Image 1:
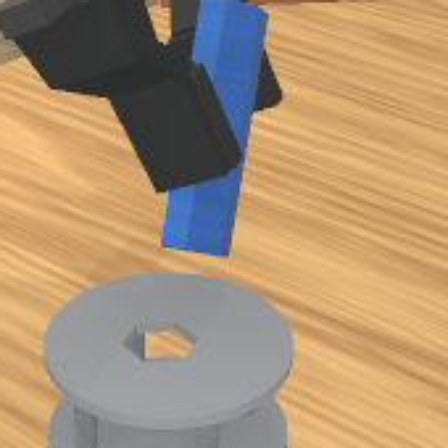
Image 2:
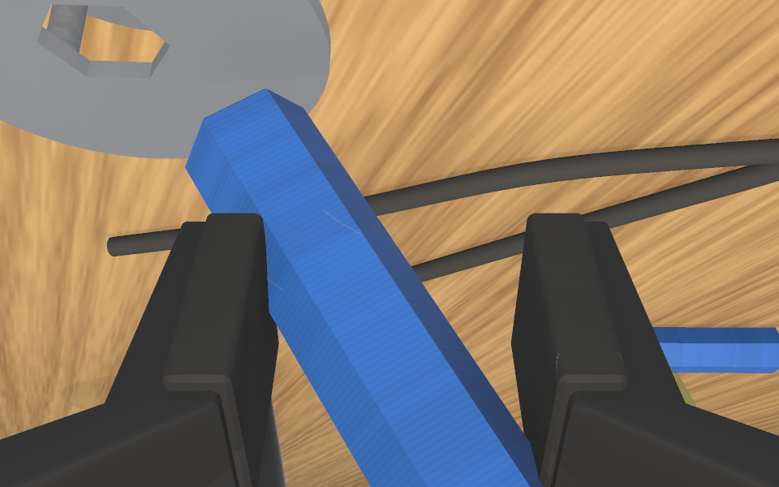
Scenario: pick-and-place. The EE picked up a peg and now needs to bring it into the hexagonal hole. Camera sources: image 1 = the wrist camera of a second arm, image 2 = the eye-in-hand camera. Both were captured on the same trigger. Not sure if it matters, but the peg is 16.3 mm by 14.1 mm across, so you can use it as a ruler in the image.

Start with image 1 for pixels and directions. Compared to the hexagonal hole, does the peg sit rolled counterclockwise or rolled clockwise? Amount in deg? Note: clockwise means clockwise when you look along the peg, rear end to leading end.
3° counterclockwise

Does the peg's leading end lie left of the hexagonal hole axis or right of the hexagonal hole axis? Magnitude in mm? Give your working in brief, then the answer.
Leading end at (194, 252), hexagonal hole at (159, 341)
Gap along the axis ≈ 12.4 mm
Pushed straight in, it lands at (193, 298)
Its miss has a component of 33.4 px right
Scale that way ≈ 4.46 px/mm
Offset = 33.4 / 4.46 = 7.5 mm
Final answer: 7.5 mm right

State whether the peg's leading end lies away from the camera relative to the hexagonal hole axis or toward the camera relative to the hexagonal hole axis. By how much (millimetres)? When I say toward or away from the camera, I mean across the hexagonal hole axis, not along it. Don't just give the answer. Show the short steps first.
Image 1: leading end at (194, 252), hexagonal hole at (159, 341)
Image 2: leading end at (243, 135), hexagonal hole at (103, 43)
Let g be the gap along the axis, d the offset away from image 1's camera, and s the offset to the right in image 1
s ≈ 7.5 mm
In image 1 it looks 19.9 mm out along the axis: 0.81 g + 0.58 d - 0.01 s = 19.9
In image 2 it looks 6.8 mm out along the axis: 0.82 g - 0.39 d + 0.43 s = 6.8
Solving: g = 12.5 mm, d = 17.0 mm
Final answer: 17.0 mm away

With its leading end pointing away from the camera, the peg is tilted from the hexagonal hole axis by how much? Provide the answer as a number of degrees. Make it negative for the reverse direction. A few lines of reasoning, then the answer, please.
If it were straight, the peg would be seen about 59° from end-on
It's seen about 89° from end-on
Its rear end leans 89 - 59 = 30° away from the camera, so its leading end points toward the camera
Final answer: -30

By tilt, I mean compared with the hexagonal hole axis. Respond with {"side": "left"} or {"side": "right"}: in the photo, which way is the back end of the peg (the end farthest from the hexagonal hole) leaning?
{"side": "right"}

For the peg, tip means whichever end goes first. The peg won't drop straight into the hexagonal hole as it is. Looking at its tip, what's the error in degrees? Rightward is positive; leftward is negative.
-9°

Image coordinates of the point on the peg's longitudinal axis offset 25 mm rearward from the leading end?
(212, 142)

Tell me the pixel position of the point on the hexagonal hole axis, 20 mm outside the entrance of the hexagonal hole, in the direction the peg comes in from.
(160, 263)

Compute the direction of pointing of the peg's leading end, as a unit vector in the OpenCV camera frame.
[-0.16, 0.99, -0.02]

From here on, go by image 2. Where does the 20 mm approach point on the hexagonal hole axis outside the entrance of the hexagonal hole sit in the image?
(78, 182)

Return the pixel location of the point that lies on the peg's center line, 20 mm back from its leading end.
(324, 262)

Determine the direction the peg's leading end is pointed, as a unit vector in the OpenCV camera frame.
[-0.52, -0.77, 0.37]

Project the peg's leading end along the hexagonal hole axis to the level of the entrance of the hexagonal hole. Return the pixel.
(251, 51)
